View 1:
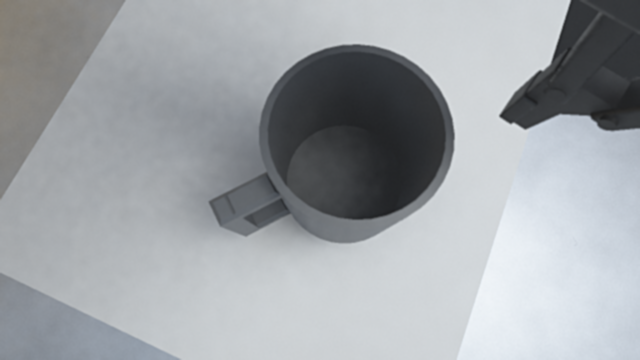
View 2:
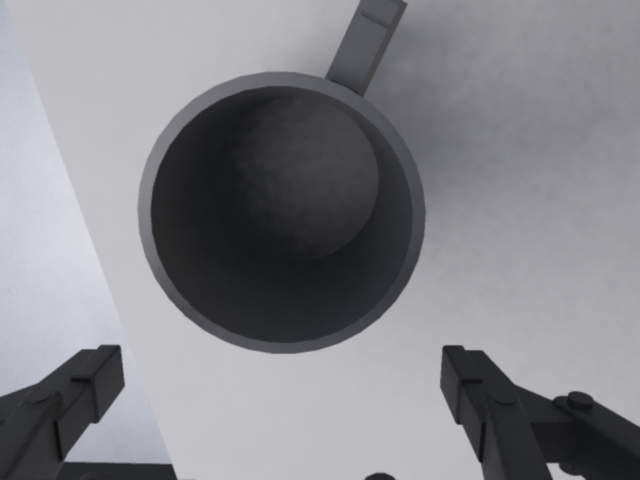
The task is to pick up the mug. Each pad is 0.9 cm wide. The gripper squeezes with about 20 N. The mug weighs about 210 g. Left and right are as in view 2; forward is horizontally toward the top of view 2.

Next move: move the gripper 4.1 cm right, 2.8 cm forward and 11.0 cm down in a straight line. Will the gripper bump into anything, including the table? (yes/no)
yes
